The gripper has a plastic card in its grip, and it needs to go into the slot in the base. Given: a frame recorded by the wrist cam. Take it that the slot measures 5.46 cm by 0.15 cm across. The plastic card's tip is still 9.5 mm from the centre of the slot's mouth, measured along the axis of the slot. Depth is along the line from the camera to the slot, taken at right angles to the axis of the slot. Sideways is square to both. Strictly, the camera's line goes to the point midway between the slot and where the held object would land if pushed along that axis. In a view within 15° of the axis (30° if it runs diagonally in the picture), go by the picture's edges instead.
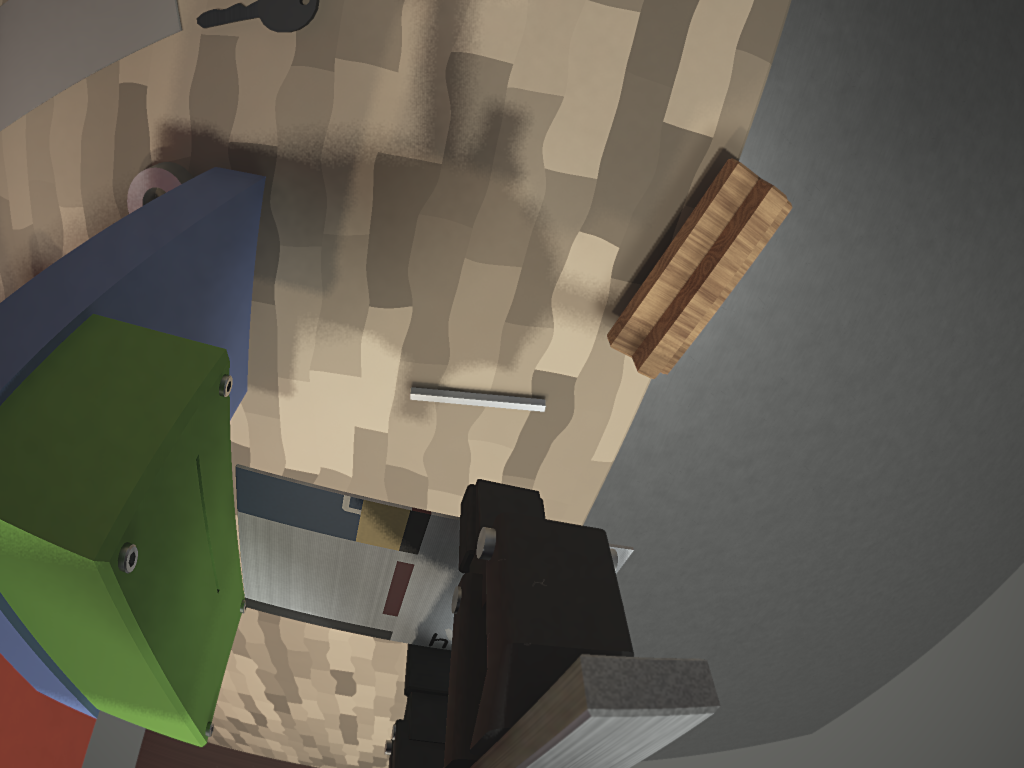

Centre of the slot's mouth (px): [208, 535]
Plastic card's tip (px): [240, 547]
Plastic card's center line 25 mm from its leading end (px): [342, 573]
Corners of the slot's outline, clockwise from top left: [199, 456], [219, 588], [217, 592], [196, 461]
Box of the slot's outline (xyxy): [196, 456, 219, 592]
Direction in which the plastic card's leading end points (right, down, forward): [-0.95, -0.24, -0.22]
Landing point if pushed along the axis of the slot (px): [203, 536]
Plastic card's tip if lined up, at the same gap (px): [244, 545]

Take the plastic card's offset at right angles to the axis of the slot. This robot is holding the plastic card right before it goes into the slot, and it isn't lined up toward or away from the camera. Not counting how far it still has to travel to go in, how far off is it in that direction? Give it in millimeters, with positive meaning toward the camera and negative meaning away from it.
+4 mm

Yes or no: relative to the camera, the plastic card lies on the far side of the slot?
No

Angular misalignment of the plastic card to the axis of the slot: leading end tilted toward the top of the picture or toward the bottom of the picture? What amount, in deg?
0 degrees

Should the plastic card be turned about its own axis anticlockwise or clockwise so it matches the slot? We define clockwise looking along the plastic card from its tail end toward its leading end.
Anticlockwise

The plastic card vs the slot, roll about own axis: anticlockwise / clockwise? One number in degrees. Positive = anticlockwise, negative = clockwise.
-2
